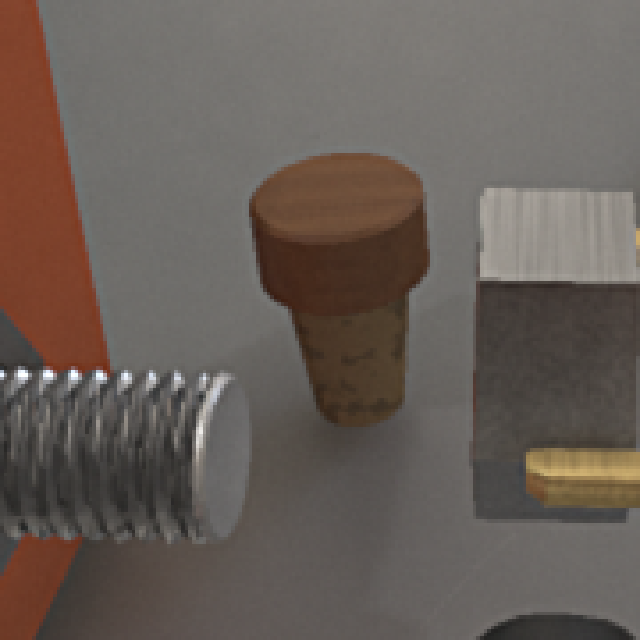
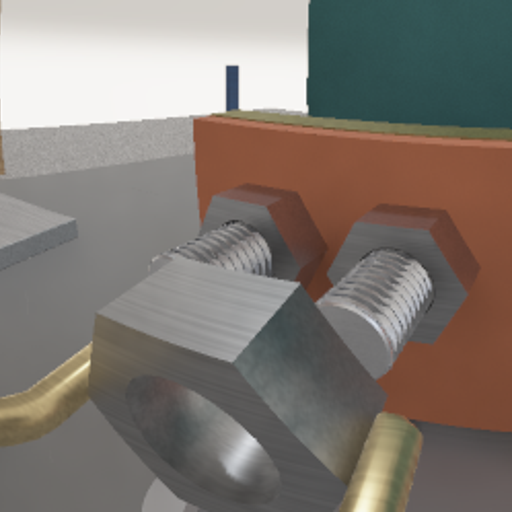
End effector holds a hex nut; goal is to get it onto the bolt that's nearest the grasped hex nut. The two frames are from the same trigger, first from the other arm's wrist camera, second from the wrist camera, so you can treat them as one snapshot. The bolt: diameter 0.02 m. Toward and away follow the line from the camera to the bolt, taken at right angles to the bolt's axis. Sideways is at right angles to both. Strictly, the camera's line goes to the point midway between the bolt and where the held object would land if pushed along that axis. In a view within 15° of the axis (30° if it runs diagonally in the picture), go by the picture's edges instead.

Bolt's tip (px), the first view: [228, 457]
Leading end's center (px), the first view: [478, 353]
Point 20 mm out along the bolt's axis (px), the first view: [396, 462]
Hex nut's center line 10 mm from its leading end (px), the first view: [567, 355]
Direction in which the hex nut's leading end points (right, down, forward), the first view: [-1.00, -0.02, 0.00]
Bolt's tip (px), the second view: [344, 345]
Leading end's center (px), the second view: [258, 368]
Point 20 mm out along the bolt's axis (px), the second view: [296, 401]
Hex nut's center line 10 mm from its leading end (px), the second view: [225, 411]
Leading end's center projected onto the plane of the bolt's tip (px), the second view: [347, 285]
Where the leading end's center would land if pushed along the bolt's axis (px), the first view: [216, 348]
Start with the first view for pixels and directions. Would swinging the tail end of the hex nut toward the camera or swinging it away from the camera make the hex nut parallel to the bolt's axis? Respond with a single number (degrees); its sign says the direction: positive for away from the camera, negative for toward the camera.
-7
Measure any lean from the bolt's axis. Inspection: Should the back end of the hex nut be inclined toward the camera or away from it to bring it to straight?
The back end should be inclined 7° toward the camera.
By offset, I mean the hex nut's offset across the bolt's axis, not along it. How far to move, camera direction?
7.1 mm away from the camera.
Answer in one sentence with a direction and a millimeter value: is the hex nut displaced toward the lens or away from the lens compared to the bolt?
It is displaced 7.1 mm toward the lens.
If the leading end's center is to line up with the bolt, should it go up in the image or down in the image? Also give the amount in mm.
12.4 mm down
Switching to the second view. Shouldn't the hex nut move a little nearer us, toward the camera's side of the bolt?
No
